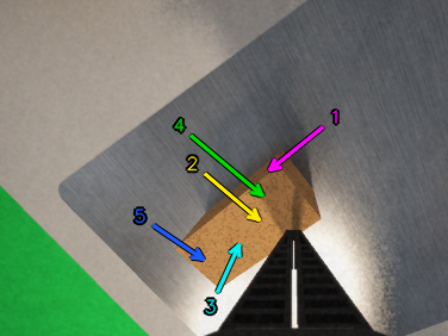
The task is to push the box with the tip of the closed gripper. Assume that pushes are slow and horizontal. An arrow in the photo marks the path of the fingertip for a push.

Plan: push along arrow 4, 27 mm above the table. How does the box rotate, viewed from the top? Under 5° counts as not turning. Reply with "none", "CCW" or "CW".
CW
